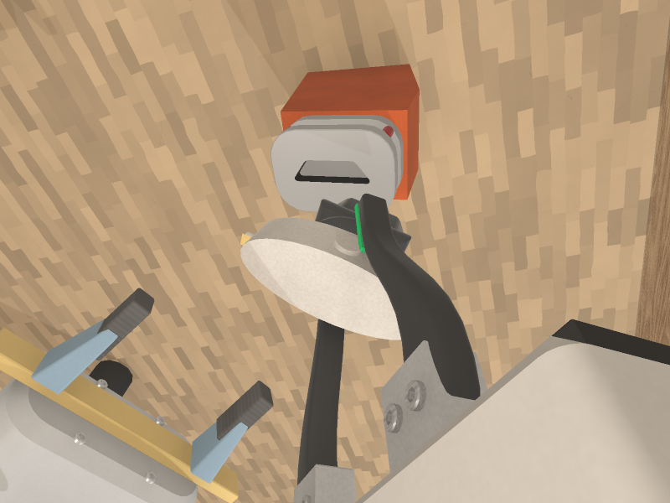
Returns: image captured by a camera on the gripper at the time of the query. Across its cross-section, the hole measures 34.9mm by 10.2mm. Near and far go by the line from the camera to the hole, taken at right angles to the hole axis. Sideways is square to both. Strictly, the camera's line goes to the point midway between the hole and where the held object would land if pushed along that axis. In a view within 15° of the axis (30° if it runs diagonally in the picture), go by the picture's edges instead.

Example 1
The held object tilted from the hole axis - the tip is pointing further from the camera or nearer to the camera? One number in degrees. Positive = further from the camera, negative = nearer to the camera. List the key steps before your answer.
Tip at (371, 216)
50 mm back along its center line: (335, 280)
If it were straight, that would be at (334, 292)
The difference has a component of 10.6 px nearer to the camera
At about 2.47 px/mm, that's 10.6 / 2.47 = 4.3 mm
Its rear end leans asin(4.3 / 50) = 5° that way, so its tip points further from the camera
Final answer: 5
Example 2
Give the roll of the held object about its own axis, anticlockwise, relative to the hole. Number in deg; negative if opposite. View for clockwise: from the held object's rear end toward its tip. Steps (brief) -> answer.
Across its tip, its midline runs from (335, 201) to (406, 231)
Matched to the hole, that would run from (334, 214) to (409, 218)
So it's rolled about 22° clockwise
Final answer: -22
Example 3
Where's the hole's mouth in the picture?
(330, 171)
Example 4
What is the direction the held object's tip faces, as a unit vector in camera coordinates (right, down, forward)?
[0.29, -0.45, 0.84]
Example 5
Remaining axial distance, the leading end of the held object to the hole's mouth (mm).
18.6 mm
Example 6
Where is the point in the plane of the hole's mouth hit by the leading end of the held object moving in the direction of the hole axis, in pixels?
(380, 196)
